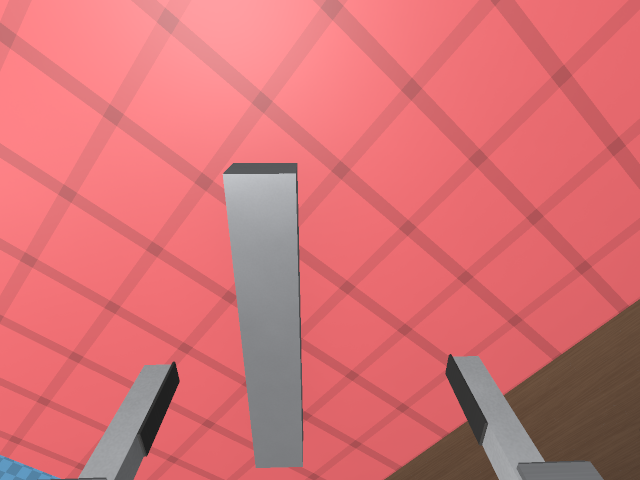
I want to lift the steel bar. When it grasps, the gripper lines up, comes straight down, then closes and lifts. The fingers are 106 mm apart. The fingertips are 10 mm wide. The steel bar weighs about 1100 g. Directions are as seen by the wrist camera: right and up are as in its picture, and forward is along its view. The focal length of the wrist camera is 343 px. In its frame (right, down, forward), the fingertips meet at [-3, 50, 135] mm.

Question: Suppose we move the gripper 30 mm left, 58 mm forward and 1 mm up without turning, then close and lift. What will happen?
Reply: It's held firmly, and lifts cleanly.

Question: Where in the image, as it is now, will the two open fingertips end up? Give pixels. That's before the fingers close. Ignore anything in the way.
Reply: [167, 330] and [355, 325]

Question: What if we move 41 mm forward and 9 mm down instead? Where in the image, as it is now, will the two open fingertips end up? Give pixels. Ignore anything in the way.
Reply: [211, 357] and [417, 352]

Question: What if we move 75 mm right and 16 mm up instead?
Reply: [369, 331] and [634, 324]
